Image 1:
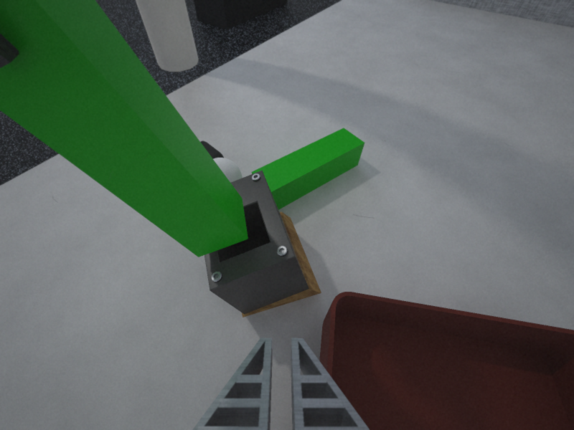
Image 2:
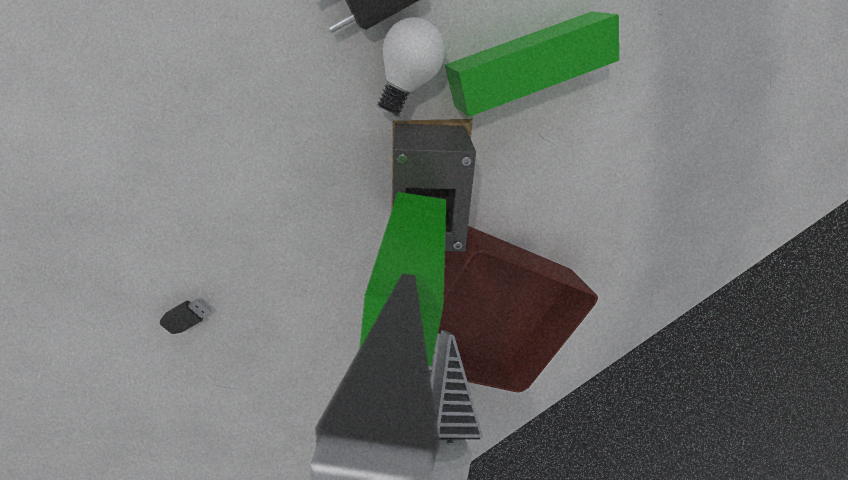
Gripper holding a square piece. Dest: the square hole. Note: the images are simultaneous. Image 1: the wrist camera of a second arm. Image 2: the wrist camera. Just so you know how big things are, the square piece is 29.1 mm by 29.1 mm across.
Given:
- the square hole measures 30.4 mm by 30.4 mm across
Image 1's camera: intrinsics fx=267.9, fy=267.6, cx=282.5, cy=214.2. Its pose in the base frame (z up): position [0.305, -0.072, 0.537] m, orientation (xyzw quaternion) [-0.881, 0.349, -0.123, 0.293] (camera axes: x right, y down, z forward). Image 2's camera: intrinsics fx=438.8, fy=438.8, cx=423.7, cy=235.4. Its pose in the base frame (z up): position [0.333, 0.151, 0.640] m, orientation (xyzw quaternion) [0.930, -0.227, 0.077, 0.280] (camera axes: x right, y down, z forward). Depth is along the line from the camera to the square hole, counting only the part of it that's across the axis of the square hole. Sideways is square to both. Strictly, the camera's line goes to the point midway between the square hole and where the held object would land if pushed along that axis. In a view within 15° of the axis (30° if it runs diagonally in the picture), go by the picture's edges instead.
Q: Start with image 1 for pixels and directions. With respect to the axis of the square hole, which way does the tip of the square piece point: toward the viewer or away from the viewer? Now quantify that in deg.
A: 5 degrees toward
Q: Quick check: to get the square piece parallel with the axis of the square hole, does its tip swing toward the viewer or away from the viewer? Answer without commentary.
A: Away
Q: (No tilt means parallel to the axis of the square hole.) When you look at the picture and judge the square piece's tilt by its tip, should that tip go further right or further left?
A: The tip should go further left.
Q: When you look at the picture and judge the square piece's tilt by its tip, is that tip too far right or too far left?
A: The tip is too far right.
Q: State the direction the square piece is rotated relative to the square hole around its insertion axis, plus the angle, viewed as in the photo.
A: clockwise, 5°
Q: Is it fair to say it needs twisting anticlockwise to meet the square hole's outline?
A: Yes
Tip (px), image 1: (221,226)
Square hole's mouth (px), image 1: (239,230)
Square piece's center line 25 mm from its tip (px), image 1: (195,200)
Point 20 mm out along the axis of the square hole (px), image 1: (225,211)
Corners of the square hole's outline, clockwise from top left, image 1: (211,219), (256,201), (270,241), (219,261)
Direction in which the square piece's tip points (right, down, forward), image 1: [0.32, 0.54, 0.78]
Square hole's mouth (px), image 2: (429,211)
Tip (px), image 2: (418,218)
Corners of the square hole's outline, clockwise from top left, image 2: (405,188), (455,189), (451,233), (404,231)
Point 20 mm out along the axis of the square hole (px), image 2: (431,226)
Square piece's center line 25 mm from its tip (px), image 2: (415,235)
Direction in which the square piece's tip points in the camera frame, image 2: [0.06, -0.43, 0.90]
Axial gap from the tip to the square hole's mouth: 9.6 mm
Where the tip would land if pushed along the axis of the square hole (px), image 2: (418,211)
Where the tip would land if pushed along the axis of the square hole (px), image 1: (227,234)
